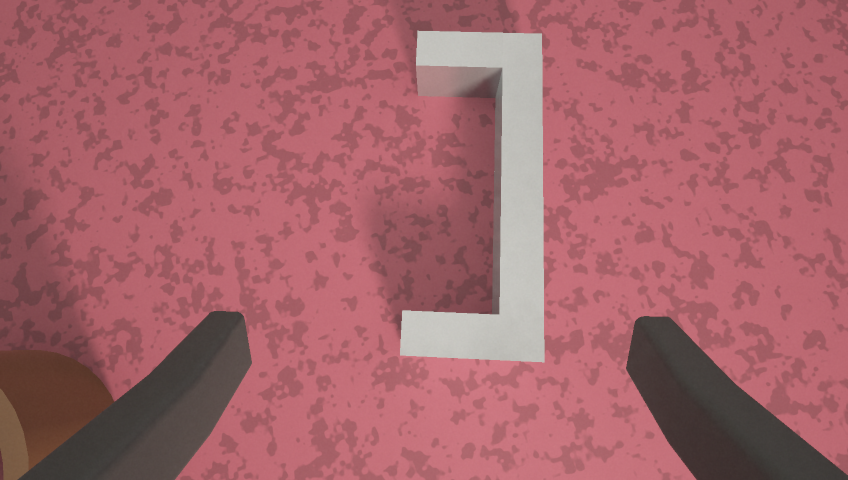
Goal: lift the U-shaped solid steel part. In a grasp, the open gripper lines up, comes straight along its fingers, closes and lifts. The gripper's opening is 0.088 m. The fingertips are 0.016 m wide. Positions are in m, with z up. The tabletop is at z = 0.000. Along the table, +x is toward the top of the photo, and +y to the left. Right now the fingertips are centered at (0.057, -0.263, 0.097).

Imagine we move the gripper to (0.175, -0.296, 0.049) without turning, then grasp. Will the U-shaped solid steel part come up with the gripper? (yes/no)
no

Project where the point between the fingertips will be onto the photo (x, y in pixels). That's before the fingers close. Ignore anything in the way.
(521, 24)

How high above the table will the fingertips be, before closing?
0.049 m

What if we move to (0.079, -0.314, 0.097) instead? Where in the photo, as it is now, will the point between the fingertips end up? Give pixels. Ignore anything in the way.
(649, 247)

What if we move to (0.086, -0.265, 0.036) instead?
(441, 261)

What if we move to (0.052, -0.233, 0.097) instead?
(303, 365)

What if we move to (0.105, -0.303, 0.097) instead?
(593, 144)

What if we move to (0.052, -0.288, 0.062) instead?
(519, 359)

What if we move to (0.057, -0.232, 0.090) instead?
(311, 343)

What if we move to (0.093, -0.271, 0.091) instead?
(466, 199)

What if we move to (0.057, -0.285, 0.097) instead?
(530, 343)
